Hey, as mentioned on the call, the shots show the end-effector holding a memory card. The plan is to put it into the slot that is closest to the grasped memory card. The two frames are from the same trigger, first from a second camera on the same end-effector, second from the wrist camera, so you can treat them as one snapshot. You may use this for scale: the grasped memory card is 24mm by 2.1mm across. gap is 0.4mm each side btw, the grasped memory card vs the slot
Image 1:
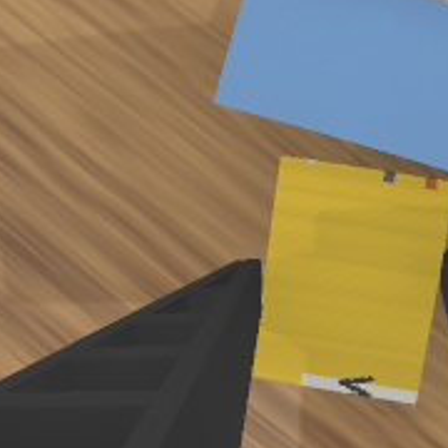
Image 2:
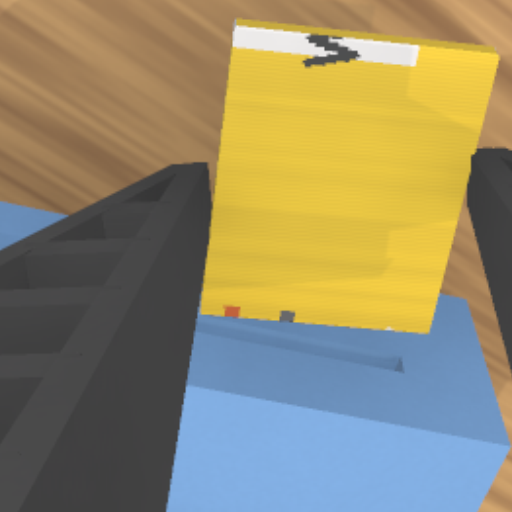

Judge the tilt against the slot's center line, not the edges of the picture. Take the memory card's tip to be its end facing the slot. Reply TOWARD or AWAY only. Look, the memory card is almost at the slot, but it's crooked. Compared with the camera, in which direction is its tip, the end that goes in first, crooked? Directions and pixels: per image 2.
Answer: AWAY

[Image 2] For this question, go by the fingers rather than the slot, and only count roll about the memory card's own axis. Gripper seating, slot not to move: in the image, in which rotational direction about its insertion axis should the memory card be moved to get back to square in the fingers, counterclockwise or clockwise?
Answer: Clockwise

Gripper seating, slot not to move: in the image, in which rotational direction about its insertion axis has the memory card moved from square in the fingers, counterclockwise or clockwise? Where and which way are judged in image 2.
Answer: Counterclockwise

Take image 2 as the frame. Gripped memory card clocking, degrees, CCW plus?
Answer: +3°

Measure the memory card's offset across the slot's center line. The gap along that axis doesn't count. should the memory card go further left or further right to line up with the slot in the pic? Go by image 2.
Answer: further left

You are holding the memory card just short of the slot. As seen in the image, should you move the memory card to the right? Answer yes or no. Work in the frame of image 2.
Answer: No

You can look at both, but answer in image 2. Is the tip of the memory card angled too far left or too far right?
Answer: Too far right

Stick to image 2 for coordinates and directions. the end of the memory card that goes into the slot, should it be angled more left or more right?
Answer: left

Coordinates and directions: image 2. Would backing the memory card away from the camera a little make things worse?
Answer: Yes
